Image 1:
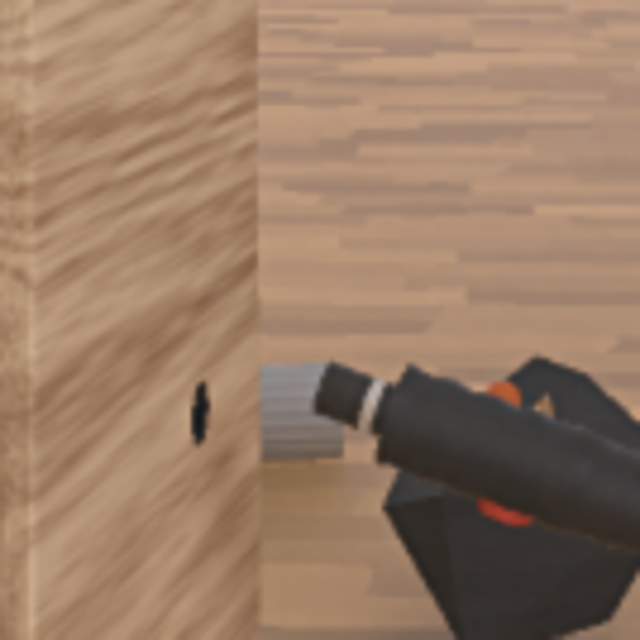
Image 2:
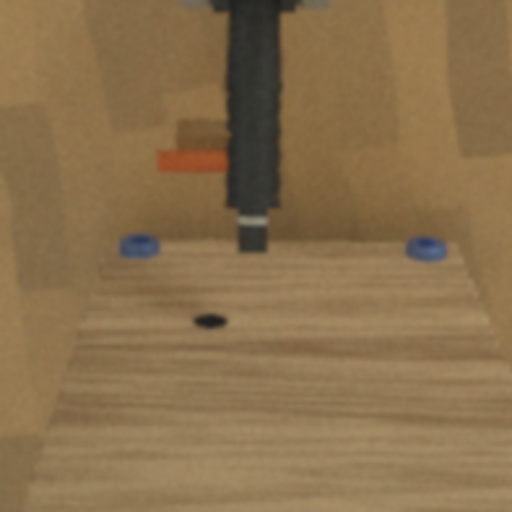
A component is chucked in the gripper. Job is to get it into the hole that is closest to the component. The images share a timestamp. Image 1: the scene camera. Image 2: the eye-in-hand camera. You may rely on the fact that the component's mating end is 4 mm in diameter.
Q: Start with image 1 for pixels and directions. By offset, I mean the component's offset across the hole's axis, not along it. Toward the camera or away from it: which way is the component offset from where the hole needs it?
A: Toward
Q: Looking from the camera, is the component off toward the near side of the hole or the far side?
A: Near side
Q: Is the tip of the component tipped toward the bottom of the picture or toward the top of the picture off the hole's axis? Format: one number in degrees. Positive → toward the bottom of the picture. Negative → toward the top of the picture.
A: -16.8
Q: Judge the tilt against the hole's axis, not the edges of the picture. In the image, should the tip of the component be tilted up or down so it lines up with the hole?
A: down
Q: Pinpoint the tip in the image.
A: [322, 386]
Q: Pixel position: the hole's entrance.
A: [200, 413]
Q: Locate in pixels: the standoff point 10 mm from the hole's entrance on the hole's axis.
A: [325, 419]
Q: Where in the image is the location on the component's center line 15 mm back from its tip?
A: [510, 456]
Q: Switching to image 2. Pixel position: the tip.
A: [252, 252]
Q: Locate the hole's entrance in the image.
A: [210, 321]
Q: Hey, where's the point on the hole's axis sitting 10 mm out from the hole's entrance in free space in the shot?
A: [210, 250]
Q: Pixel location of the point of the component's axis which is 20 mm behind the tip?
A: [253, 99]
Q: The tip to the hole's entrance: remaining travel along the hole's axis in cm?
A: 1.12 cm
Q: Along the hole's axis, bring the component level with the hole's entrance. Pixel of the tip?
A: [251, 333]
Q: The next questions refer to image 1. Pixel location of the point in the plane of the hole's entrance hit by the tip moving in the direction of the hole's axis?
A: [178, 379]
